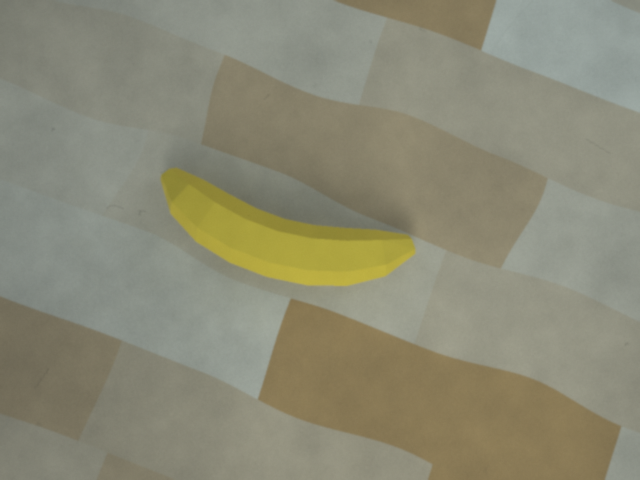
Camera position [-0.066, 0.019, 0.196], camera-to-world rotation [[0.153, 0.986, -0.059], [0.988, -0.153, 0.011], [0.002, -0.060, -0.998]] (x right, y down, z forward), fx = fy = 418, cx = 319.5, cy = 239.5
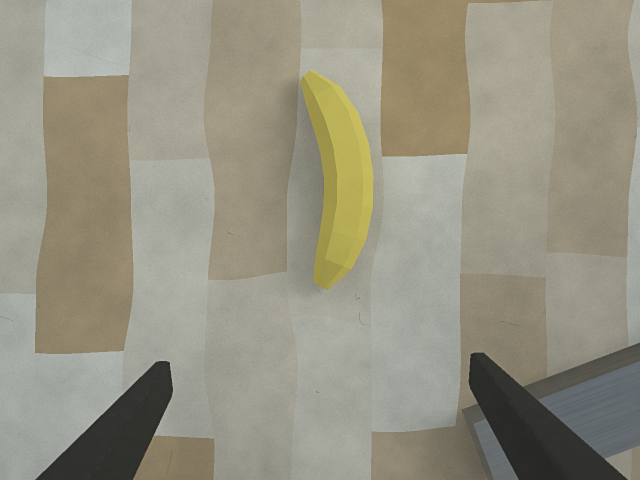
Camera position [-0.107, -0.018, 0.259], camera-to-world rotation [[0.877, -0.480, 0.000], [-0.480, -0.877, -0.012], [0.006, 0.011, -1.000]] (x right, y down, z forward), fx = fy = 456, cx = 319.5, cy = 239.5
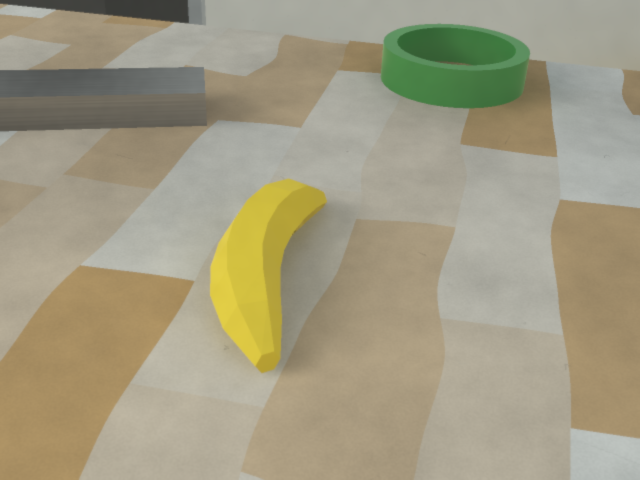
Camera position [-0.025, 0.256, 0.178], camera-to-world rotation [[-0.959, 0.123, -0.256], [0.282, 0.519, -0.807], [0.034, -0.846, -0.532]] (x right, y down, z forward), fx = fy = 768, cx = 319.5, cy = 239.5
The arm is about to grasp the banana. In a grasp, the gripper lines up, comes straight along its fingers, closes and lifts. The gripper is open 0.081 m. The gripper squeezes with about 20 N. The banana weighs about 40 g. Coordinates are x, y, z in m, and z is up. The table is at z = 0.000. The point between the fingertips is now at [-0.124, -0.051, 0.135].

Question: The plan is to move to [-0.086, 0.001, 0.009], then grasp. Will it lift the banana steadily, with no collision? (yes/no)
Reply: yes

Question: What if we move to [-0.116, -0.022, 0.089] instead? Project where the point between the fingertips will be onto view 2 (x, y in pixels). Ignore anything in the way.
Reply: [300, 257]

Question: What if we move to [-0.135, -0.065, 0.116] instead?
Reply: [310, 411]
